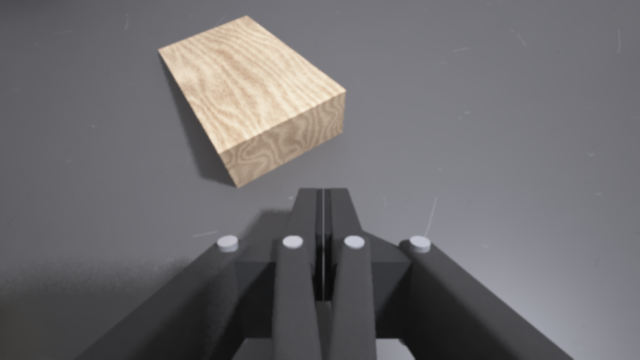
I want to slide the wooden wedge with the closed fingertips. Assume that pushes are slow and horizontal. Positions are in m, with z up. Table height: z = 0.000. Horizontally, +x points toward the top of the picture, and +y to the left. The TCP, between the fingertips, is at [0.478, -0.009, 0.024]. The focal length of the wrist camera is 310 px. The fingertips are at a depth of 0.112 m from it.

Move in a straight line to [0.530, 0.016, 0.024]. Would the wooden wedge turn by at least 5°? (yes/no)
no

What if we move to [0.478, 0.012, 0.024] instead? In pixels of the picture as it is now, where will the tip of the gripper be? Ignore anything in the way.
[264, 217]

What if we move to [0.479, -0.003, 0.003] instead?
[308, 233]

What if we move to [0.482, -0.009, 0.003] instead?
[323, 224]

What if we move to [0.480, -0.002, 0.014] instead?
[305, 220]
